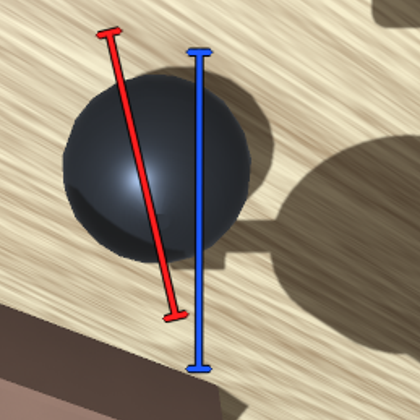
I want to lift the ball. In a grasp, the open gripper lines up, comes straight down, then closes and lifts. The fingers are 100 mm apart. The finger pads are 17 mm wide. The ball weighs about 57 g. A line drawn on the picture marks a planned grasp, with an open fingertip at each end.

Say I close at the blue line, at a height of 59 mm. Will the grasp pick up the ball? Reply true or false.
false
